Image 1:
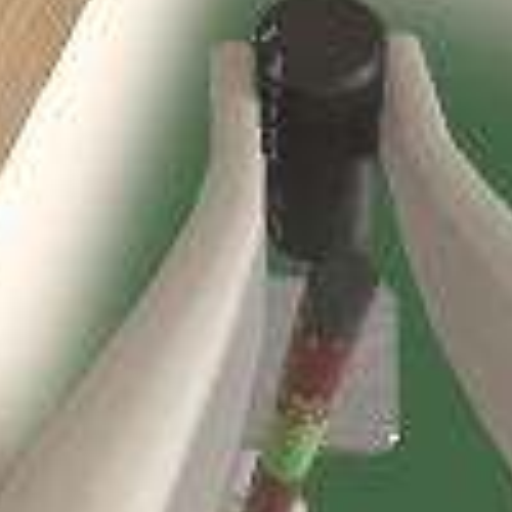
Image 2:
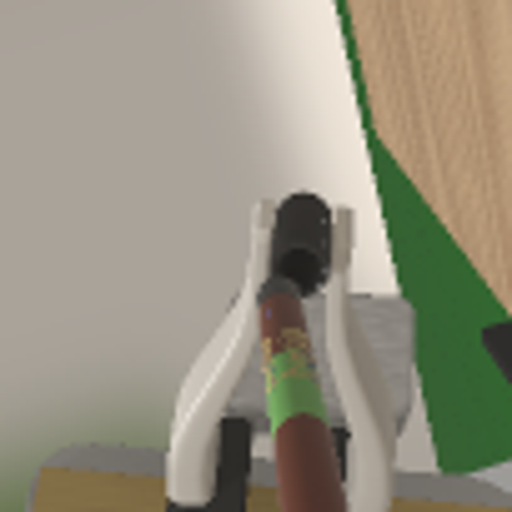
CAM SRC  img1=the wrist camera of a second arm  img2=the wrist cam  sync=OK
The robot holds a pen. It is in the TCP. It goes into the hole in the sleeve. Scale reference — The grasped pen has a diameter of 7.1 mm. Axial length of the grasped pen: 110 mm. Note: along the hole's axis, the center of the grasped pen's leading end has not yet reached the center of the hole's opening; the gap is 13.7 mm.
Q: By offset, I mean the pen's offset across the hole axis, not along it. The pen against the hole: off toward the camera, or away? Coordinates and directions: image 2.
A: toward the camera
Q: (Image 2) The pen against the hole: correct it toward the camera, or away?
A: away
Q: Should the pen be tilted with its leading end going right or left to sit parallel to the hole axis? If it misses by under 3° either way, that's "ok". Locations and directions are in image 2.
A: right
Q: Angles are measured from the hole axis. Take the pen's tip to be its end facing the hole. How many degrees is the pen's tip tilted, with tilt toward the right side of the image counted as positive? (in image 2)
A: -4.6°
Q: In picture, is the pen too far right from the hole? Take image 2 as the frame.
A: No
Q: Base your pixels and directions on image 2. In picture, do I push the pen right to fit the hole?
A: Yes
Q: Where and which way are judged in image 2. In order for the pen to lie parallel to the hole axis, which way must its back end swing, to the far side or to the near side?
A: far side
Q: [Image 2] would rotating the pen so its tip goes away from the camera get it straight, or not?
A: no
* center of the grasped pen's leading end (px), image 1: x=343, y=275
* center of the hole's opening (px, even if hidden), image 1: x=316, y=211
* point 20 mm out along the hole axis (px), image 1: x=313, y=317
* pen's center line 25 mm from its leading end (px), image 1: x=316, y=358
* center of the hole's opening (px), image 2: x=299, y=270
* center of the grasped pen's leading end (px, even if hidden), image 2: x=278, y=295
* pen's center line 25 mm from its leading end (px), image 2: x=286, y=342
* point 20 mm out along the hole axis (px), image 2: x=295, y=318
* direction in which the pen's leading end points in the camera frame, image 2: [-0.03, -0.32, 0.95]
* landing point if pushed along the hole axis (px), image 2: x=281, y=263
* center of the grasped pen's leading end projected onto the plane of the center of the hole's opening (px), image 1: x=348, y=200
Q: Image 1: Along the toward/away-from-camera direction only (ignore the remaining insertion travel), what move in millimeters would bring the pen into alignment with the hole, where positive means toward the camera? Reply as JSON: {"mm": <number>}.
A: {"mm": 1.4}
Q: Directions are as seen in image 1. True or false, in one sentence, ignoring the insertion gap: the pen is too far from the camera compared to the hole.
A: True, it is too far from the camera.
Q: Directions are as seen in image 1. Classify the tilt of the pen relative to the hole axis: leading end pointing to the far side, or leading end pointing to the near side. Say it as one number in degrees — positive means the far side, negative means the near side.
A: -7.4
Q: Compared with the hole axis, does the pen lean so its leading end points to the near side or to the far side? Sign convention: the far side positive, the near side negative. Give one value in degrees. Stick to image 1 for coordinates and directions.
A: -7.4
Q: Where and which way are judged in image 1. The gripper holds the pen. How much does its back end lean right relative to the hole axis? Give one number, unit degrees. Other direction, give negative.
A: -5.7
